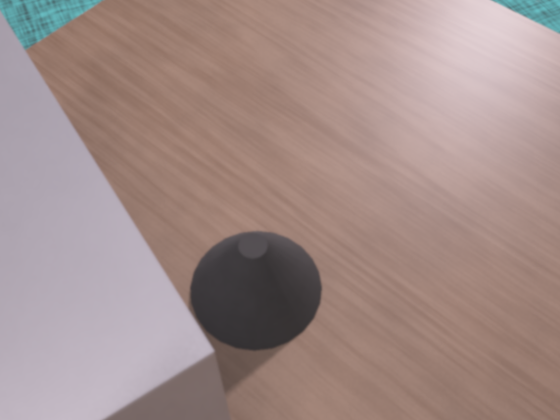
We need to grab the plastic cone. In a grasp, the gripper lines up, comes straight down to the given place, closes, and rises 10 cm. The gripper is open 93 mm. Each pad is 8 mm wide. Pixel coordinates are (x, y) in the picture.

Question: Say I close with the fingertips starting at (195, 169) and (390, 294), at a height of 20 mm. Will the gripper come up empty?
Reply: Yes
